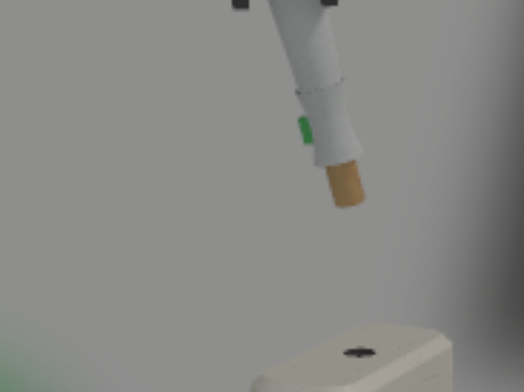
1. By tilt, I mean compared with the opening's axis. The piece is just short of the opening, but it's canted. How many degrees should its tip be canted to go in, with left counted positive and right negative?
+13°
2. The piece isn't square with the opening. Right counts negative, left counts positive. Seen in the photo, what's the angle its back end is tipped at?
13°
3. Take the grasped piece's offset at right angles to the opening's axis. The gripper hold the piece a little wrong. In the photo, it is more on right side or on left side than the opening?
Left side
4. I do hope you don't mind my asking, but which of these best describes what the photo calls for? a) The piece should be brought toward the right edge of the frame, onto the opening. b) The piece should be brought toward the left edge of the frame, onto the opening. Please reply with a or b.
a
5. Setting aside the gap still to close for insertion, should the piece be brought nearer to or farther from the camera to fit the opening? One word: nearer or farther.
nearer
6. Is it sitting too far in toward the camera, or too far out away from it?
Too far out away from it
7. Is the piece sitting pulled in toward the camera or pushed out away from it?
Pushed out away from the camera, 3.9 mm.
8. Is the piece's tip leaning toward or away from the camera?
It's leaning away from the camera.
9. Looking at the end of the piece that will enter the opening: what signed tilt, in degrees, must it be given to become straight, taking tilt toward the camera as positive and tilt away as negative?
7°
